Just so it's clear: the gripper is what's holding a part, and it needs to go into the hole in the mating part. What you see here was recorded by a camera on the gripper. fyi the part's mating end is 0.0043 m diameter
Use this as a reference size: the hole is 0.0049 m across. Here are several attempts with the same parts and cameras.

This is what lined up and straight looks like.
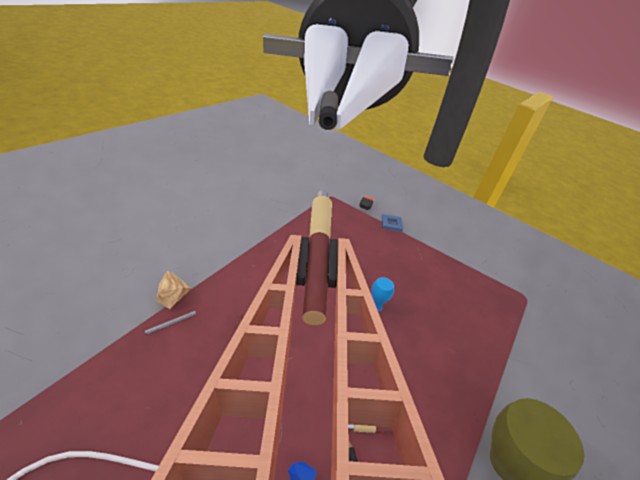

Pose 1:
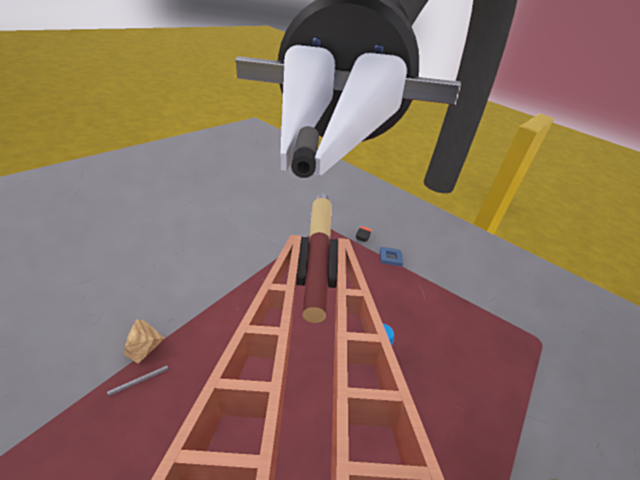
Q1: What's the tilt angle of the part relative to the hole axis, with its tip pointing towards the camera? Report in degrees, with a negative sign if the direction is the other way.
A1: 0
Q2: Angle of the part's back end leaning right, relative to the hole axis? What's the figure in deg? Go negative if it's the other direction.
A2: 0
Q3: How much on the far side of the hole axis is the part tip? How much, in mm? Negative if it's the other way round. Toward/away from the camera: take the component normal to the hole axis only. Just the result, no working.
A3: 7.6

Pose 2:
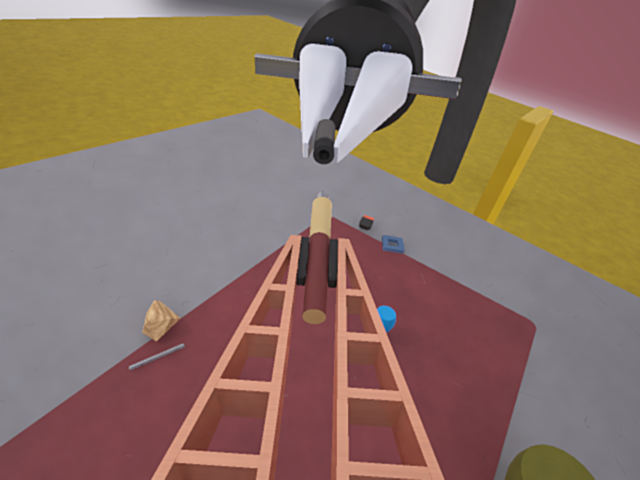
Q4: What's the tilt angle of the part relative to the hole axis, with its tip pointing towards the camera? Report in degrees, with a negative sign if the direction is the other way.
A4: 0
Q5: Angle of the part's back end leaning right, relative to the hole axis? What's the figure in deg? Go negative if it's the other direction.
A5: 0
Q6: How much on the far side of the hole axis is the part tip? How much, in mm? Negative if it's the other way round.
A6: 0.8

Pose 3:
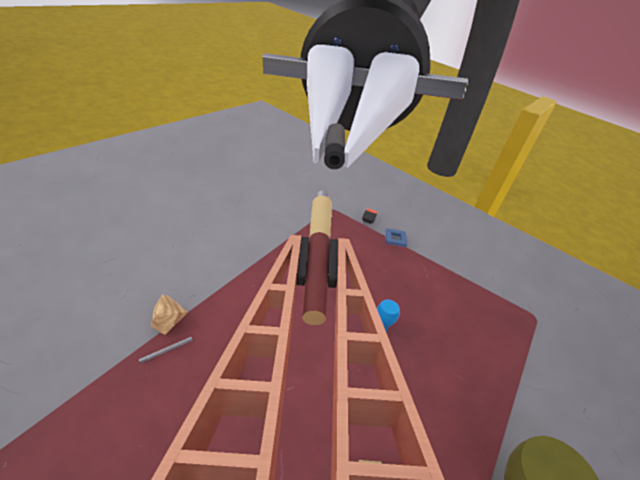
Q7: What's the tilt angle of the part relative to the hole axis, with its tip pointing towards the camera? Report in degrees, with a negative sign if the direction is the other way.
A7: 0
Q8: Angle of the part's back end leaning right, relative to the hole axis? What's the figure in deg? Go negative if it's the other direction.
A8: 0
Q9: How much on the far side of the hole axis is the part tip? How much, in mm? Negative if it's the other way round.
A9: -4.1

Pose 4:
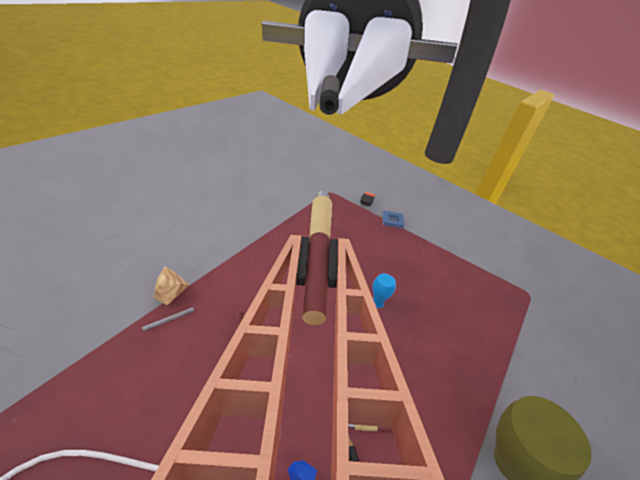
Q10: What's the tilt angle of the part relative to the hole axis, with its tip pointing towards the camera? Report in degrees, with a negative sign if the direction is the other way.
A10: 0
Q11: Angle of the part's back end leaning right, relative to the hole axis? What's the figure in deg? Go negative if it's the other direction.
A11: 0
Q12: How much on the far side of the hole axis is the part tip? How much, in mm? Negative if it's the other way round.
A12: 8.5

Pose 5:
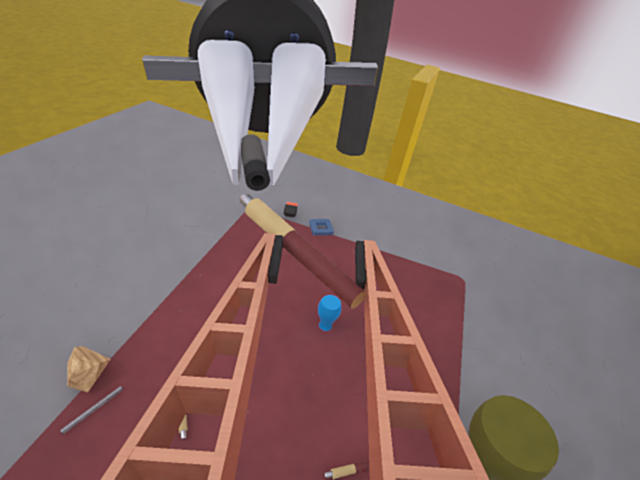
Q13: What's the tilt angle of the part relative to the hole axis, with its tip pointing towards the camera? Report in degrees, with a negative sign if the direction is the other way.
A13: 5
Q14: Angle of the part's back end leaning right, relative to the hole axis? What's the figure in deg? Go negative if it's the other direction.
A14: 29
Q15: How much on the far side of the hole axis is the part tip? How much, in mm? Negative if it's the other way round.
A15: -0.3

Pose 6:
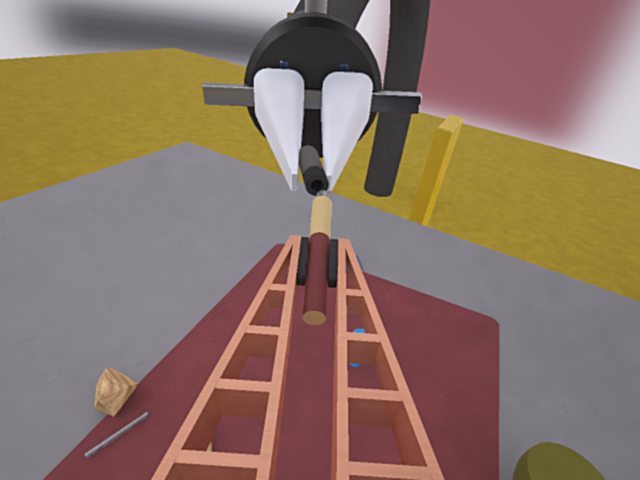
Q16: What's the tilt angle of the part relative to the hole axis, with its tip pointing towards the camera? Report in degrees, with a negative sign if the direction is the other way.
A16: 1
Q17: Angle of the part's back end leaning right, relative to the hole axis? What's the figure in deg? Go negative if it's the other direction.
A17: -13
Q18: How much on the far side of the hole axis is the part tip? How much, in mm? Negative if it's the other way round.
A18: 0.3

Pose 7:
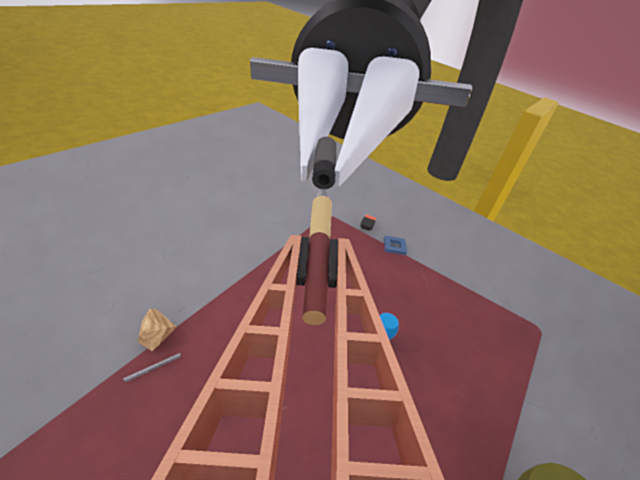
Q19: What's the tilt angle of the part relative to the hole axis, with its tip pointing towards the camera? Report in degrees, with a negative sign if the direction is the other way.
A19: 0
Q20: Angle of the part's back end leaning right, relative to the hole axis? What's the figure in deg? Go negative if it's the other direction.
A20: 0
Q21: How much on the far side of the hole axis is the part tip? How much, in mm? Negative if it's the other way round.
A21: -0.2
